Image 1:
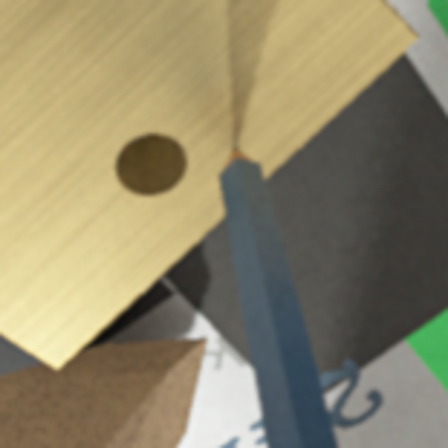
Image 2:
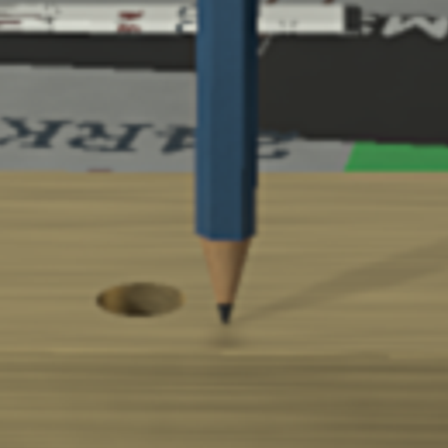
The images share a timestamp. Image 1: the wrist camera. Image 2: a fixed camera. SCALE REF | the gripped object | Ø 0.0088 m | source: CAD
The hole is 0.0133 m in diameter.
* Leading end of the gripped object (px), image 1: [235, 149]
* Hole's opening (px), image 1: [151, 165]
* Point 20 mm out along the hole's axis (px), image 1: [162, 227]
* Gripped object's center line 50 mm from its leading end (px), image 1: [269, 297]
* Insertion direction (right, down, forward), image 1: [-0.24, -0.37, 0.90]
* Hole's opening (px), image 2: [141, 299]
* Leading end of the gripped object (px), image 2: [225, 323]
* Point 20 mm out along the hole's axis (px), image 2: [138, 169]
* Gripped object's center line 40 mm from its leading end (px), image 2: [227, 43]
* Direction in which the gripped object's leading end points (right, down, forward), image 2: [0.00, 1.00, 0.09]
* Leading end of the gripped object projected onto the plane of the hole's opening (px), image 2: [225, 324]
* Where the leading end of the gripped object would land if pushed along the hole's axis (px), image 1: [234, 148]
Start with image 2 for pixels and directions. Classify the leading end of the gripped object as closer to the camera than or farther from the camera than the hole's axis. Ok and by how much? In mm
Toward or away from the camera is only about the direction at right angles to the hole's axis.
Closer, 9.7 mm
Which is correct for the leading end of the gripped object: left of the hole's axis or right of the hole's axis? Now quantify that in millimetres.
Right, 12.0 mm
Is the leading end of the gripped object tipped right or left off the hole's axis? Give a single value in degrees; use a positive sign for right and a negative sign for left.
-1
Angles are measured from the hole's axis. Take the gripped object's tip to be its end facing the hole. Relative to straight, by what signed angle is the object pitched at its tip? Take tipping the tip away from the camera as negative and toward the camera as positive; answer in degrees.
+7°
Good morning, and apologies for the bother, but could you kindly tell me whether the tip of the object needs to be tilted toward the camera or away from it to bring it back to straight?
Away
